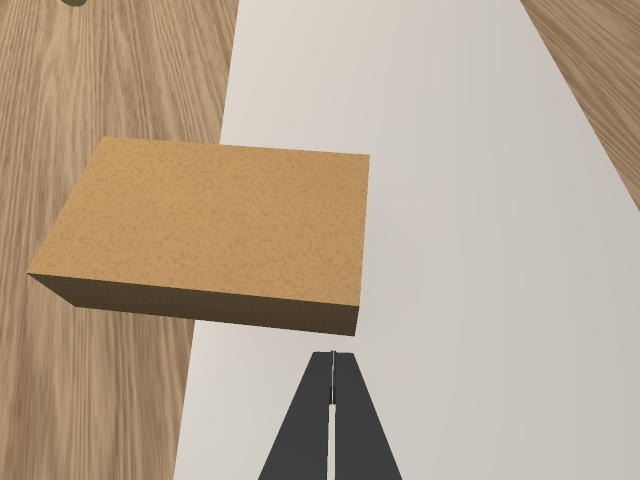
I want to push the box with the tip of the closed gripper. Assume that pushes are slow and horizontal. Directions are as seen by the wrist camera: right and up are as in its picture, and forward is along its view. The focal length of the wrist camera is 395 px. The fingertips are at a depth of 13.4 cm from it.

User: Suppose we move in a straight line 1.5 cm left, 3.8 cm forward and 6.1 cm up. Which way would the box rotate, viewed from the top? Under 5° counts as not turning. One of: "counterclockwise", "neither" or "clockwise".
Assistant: counterclockwise
